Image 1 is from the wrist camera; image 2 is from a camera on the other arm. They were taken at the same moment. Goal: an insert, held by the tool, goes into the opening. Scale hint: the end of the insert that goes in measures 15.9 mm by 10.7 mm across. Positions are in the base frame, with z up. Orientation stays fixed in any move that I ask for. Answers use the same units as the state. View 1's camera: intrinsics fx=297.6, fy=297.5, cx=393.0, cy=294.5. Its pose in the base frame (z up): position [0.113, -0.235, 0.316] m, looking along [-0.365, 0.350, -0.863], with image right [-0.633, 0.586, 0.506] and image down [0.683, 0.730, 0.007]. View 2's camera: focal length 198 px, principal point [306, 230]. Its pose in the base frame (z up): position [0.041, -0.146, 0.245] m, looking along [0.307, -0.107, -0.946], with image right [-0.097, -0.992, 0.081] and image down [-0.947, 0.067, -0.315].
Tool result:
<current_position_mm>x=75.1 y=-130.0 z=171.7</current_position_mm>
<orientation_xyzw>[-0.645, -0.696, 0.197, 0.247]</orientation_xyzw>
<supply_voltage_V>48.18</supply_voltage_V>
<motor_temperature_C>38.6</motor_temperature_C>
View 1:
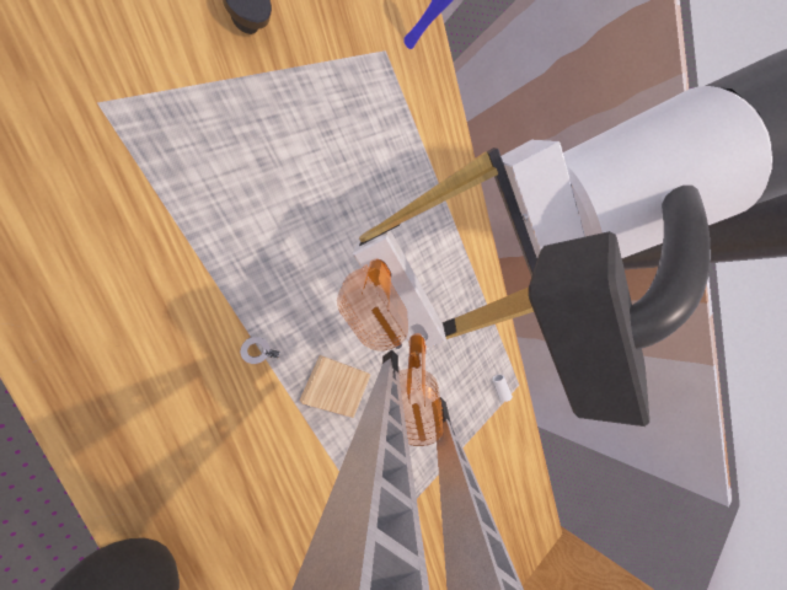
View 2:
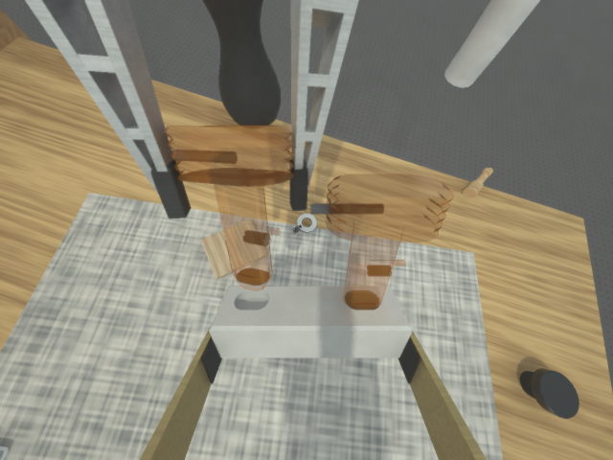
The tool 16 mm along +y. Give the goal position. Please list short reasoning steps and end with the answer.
Now at x=75.1 y=-130.0 z=171.7
Move by x=0.0 y=16.0 z=0.0
x: 75.1 + 0.0 = 75.1
y: -130.0 + 16.0 = -114.0
z: 171.7 + 0.0 = 171.7
=> x=75.1 y=-114.0 z=171.7
